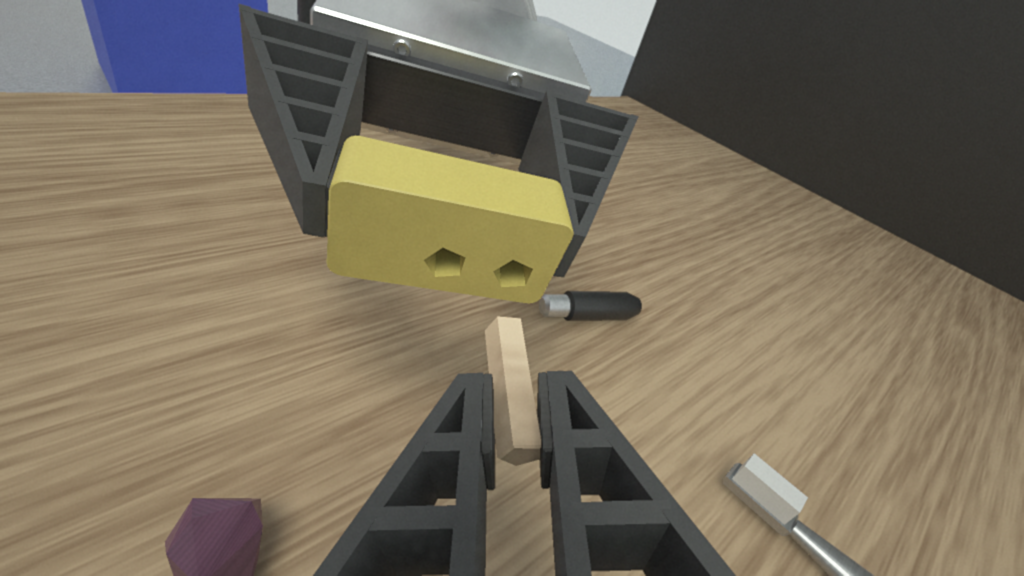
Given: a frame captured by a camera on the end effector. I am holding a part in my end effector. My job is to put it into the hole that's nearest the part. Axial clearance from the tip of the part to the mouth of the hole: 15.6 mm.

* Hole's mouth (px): (513, 274)
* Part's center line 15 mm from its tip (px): (513, 391)
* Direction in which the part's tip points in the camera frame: [-0.11, -0.72, 0.68]
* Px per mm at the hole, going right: 4.4
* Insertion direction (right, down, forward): [-0.08, -0.73, 0.68]
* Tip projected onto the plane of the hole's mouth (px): (499, 272)
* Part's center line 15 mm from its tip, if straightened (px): (510, 392)
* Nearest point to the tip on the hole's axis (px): (519, 329)
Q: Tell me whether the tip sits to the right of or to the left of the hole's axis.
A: Left
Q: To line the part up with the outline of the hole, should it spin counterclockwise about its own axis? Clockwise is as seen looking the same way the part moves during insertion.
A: No
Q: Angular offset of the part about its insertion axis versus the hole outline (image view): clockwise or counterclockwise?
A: counterclockwise
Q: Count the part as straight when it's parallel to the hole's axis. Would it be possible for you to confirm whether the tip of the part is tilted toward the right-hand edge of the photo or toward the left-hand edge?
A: It is tilted toward the left-hand edge.
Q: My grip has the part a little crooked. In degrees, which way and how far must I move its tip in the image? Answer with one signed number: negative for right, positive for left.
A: -2.1°
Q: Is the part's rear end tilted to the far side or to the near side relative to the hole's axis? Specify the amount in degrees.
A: 0.3° to the near side
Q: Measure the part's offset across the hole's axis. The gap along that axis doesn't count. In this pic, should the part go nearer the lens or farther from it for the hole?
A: Farther
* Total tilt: 2.1°
